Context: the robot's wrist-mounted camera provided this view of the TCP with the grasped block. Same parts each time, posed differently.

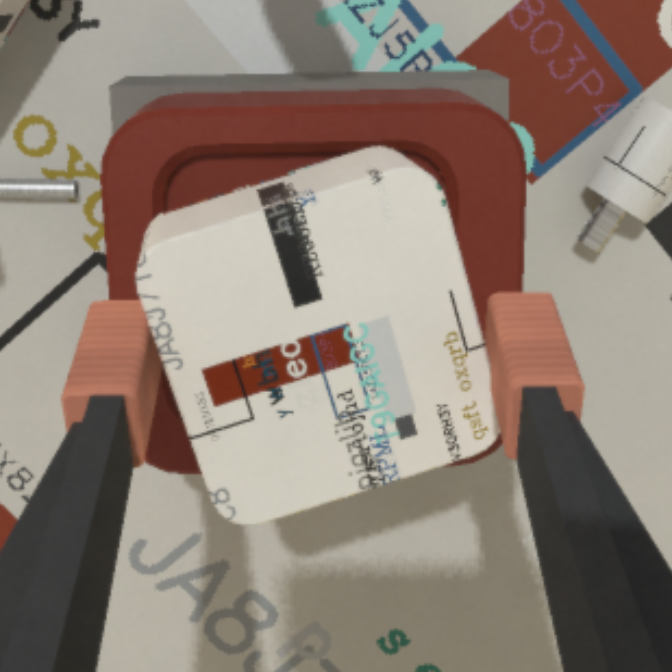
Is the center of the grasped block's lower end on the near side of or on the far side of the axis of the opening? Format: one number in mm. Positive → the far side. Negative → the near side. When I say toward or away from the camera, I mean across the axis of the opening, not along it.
0

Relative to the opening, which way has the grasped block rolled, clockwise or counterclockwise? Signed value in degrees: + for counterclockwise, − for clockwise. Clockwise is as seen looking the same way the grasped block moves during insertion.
15

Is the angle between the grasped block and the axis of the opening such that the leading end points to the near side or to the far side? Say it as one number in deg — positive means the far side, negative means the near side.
1

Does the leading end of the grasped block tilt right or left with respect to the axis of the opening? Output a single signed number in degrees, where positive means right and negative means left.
-4
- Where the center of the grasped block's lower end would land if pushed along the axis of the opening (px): (308, 291)

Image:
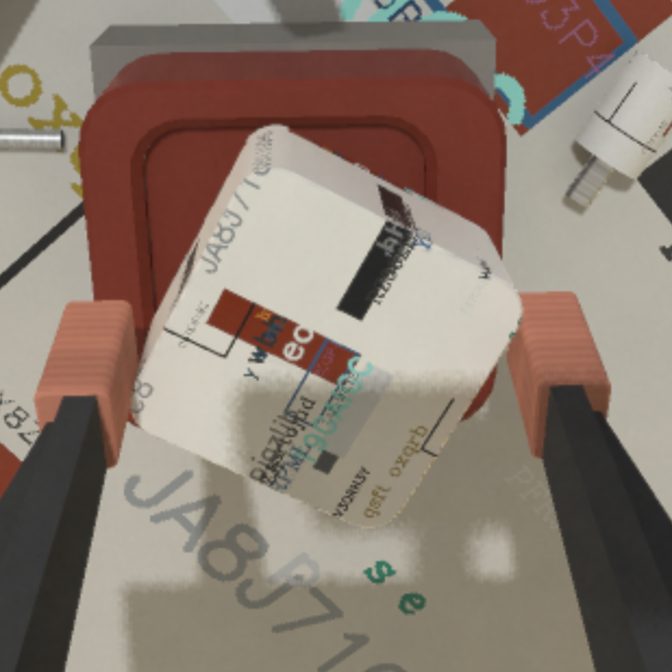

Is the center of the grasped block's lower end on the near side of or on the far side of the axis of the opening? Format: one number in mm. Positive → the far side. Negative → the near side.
0

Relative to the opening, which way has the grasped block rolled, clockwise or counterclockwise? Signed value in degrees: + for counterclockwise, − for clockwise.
-29

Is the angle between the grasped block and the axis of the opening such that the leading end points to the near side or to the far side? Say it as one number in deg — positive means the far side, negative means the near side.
1

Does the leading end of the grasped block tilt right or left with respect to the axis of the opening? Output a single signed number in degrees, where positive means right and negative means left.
-1
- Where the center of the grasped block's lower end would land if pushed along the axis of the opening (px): (319, 266)

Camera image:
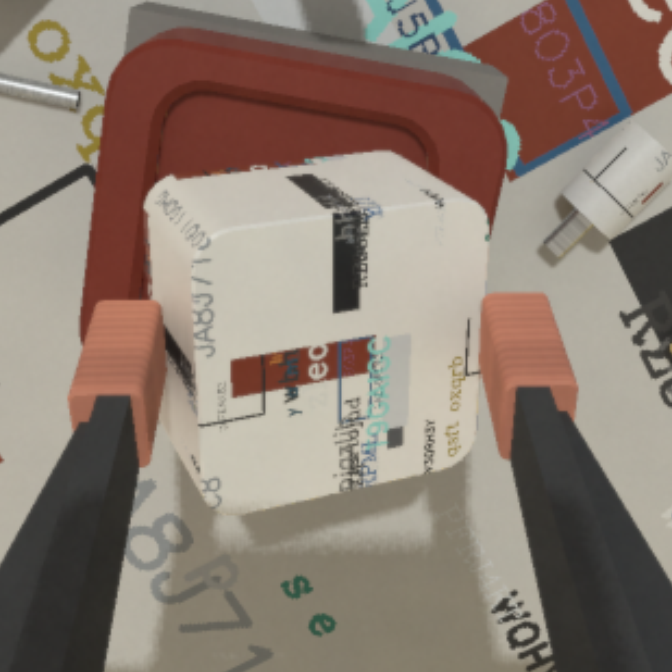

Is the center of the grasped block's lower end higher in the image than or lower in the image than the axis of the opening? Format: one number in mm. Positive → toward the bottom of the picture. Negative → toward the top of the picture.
3

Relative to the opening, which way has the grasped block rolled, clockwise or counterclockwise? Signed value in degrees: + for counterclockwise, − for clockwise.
11

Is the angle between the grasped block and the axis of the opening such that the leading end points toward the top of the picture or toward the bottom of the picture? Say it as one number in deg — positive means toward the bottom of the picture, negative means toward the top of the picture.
-6

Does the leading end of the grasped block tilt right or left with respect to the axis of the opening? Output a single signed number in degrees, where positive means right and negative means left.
-22
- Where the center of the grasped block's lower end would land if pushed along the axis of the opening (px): (288, 255)

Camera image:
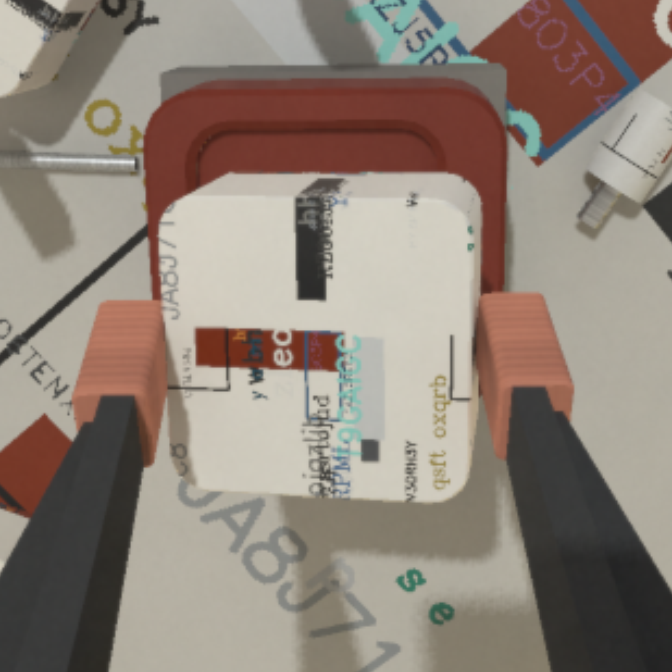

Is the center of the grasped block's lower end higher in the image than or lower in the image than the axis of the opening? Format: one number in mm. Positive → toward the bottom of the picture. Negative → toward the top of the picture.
0

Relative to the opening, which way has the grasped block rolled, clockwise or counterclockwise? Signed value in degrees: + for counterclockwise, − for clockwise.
0

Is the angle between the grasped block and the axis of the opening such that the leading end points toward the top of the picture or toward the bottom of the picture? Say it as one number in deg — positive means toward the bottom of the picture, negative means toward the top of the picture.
1

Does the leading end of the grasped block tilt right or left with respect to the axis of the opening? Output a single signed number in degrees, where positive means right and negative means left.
6
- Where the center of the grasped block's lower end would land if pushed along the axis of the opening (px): (356, 249)

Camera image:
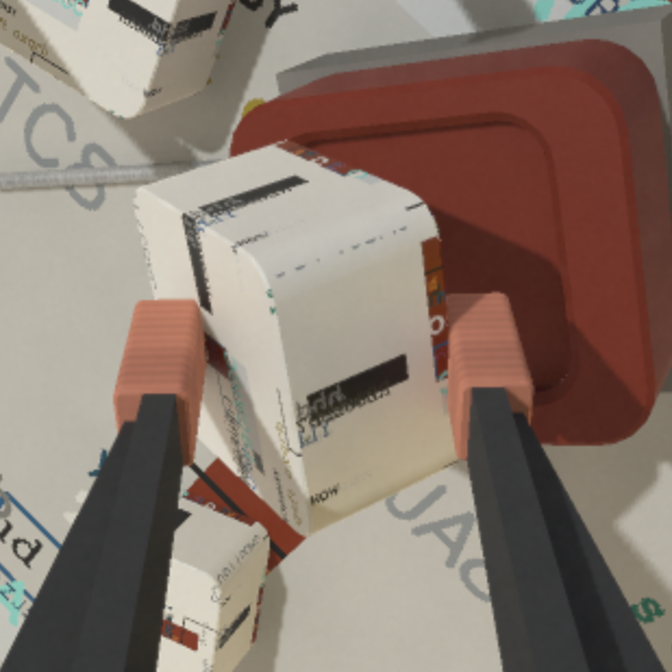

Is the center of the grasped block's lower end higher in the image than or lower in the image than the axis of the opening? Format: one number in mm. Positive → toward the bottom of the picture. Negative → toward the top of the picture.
-3

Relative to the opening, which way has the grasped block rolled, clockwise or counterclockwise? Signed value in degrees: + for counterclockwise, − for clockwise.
-9

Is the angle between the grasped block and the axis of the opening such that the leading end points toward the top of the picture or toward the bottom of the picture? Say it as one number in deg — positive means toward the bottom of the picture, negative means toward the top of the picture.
-8

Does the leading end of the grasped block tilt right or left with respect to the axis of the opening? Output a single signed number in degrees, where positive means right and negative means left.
33
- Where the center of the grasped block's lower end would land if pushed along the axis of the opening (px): (418, 253)

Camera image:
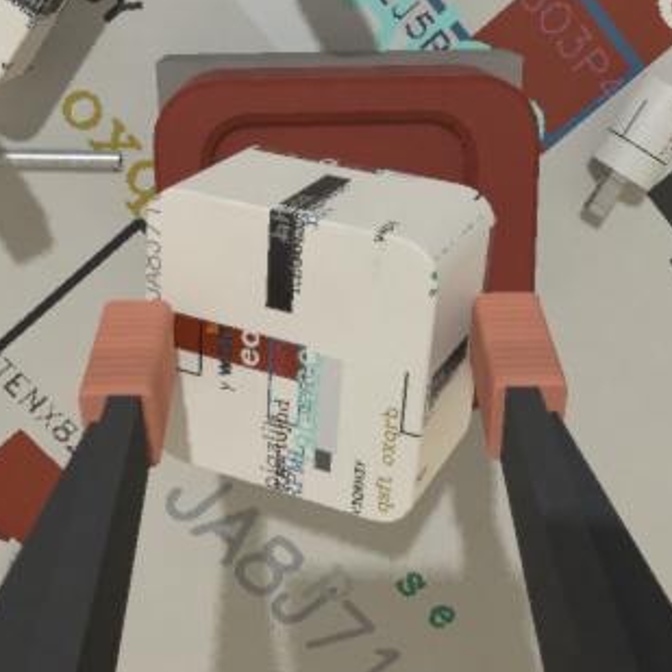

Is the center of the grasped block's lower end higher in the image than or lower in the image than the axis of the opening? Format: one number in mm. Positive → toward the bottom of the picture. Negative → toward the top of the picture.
0

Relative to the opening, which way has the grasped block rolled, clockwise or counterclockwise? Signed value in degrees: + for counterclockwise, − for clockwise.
-6

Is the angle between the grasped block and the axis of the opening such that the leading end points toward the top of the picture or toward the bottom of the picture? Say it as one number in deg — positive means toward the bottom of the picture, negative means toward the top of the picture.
-6

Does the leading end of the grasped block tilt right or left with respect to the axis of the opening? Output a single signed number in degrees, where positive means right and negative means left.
27
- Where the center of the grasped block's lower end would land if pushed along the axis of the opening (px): (342, 249)

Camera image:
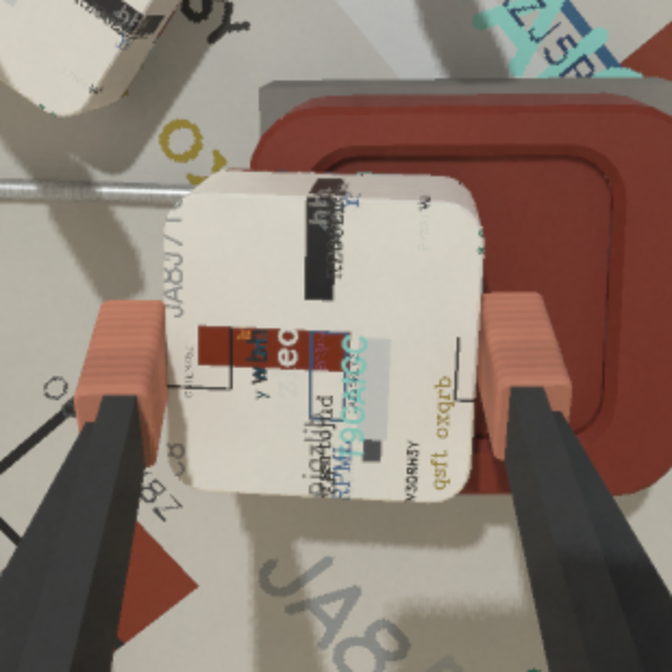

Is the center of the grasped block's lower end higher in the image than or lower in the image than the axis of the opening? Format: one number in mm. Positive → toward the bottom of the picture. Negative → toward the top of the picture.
1

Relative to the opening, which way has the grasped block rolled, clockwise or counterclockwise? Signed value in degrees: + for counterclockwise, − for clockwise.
-2

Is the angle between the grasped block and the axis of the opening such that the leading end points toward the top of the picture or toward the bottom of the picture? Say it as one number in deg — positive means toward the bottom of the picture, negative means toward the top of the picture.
0

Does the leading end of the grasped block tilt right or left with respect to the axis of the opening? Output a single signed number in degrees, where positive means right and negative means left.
0
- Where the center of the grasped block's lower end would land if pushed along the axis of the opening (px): (333, 307)

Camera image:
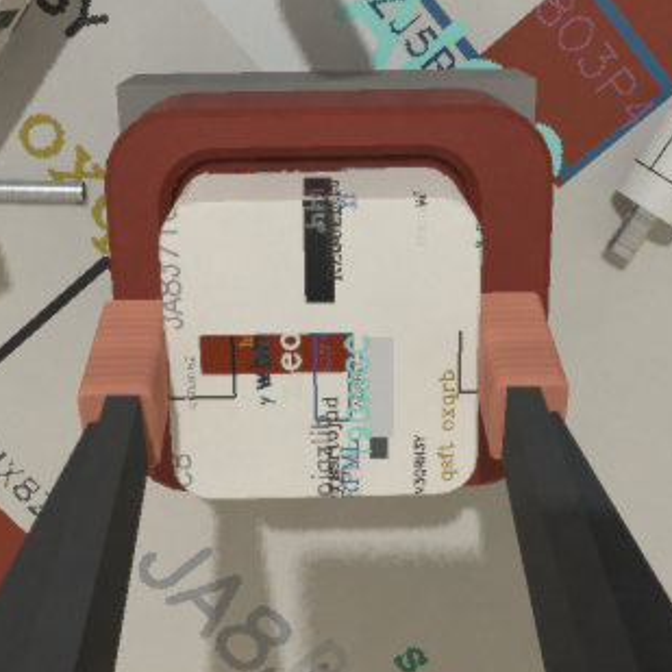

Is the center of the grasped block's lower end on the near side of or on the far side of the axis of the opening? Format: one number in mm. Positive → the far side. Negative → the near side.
0

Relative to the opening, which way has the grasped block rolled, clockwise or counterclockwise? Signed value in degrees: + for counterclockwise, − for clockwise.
0

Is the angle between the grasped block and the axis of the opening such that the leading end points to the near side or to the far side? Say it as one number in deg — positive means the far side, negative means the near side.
0

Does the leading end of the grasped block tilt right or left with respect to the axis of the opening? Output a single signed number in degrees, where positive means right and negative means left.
0
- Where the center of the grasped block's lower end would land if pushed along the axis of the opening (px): (322, 303)
